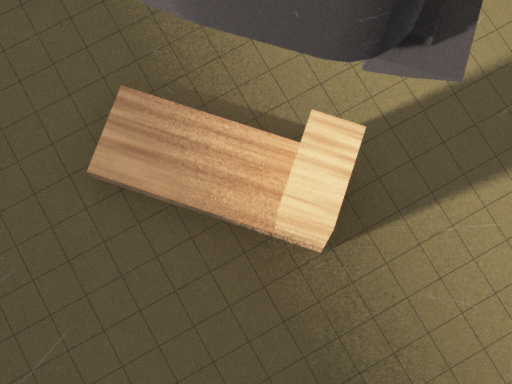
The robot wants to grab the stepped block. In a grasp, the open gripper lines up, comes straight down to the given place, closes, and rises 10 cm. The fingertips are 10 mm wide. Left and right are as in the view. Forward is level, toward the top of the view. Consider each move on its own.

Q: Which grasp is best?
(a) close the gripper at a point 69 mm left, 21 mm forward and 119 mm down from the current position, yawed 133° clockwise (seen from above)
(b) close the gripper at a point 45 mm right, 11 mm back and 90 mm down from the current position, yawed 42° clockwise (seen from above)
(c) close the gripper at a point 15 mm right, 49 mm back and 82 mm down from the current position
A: (c)

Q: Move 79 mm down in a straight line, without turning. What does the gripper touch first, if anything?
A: The stepped block

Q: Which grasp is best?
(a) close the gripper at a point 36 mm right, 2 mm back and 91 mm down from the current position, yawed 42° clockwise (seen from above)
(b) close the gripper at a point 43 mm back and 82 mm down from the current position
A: (b)
